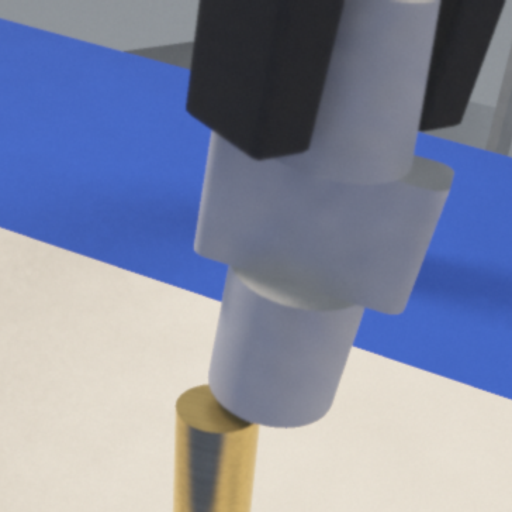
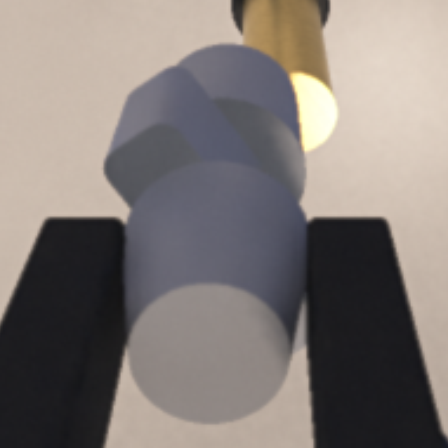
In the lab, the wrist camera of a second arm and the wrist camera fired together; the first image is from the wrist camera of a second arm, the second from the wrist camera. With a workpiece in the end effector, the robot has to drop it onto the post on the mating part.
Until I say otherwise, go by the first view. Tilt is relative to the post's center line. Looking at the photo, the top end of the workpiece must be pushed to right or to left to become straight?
left
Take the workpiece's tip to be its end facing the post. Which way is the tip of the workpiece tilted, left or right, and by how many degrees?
Left, 6.4 degrees
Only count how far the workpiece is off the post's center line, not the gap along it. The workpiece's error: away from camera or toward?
Away from the camera.
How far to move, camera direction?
5 mm toward the camera.
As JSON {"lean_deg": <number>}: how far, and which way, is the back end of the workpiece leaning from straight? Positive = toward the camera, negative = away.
{"lean_deg": 6.0}
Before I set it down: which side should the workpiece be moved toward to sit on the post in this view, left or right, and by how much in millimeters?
Left, 8 millimeters
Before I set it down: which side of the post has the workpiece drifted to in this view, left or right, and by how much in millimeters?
Right, 8 millimeters
